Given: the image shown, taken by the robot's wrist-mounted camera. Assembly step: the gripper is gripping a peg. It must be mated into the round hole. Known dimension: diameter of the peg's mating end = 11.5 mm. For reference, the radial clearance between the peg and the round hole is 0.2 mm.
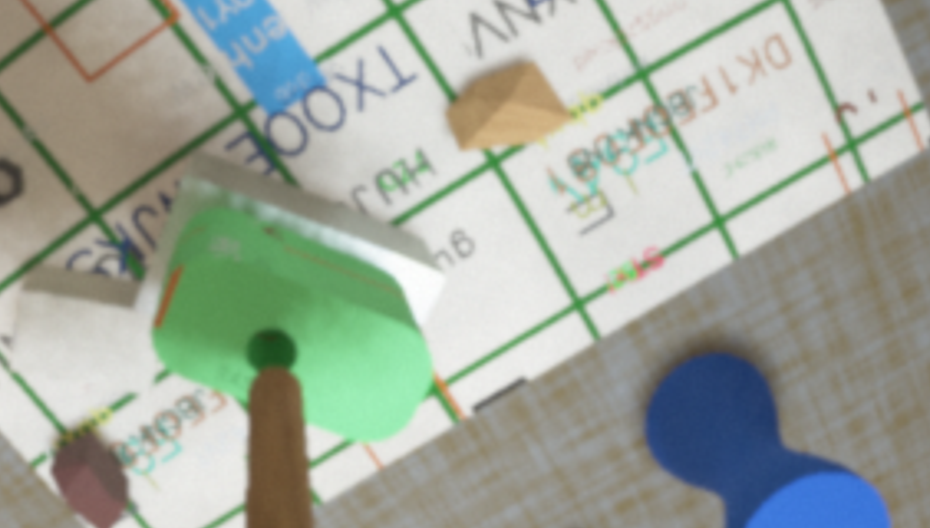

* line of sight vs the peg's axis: 23°
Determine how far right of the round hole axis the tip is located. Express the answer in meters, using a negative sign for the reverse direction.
0.0007
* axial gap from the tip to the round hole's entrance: 0.0233 m
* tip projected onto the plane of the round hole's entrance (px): [274, 353]
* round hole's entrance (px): [271, 352]
